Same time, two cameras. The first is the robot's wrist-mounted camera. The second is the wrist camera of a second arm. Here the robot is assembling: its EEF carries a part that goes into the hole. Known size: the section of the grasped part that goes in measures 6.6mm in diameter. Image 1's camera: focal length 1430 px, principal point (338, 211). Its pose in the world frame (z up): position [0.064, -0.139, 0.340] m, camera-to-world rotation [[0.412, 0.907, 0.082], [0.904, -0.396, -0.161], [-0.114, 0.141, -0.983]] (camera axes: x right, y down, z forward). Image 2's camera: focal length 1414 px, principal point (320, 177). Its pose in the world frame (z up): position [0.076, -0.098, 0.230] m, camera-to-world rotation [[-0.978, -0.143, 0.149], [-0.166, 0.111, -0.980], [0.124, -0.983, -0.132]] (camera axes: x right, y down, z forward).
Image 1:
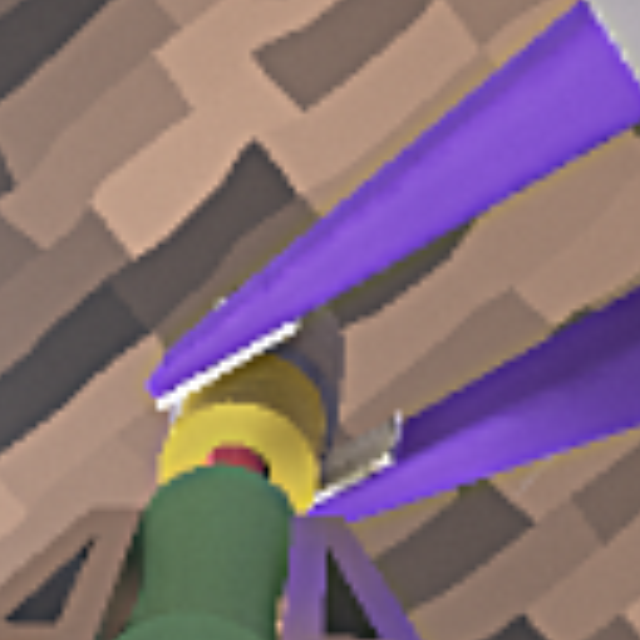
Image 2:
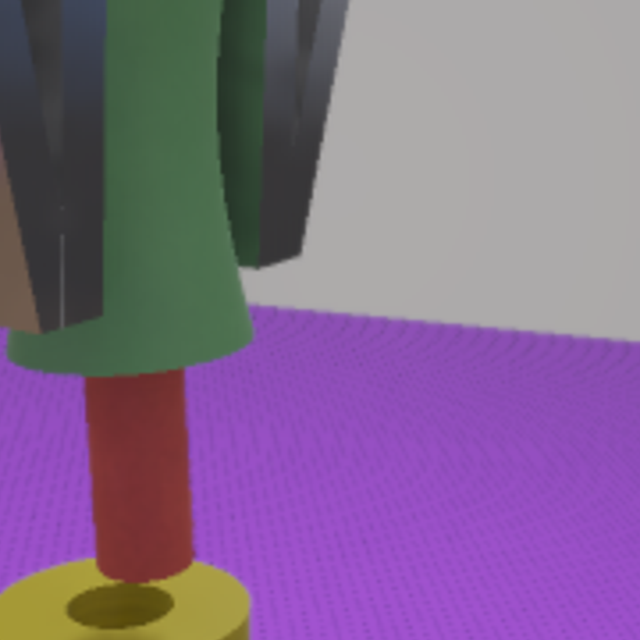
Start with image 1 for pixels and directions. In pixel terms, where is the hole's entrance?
(238, 475)

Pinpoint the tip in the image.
(233, 469)

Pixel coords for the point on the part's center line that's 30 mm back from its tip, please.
(206, 616)

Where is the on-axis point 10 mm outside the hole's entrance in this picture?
(227, 515)

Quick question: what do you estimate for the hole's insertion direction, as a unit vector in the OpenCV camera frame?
[0.05, -0.25, 0.97]

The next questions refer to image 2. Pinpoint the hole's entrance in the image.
(120, 605)

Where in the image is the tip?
(146, 563)

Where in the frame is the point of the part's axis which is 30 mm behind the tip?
(117, 121)

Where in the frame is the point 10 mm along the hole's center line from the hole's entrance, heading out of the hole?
(117, 465)

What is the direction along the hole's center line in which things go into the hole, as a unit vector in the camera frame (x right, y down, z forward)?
[0.00, 0.99, 0.13]

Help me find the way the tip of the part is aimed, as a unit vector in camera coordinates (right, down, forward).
[0.04, 0.99, 0.14]

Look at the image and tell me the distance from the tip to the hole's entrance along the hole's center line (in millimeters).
3.6 mm

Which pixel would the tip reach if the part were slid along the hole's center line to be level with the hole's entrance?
(147, 613)

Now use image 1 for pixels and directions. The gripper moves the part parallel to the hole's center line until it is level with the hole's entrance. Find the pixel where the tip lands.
(237, 455)

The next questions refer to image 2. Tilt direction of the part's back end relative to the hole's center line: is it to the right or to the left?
left

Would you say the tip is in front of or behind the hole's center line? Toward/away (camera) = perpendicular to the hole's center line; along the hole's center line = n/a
in front

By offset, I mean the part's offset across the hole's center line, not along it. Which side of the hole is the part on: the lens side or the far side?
the lens side

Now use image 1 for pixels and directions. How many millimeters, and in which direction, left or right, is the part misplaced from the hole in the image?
0.7 mm, left

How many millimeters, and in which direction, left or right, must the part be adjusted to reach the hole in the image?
0.7 mm, right
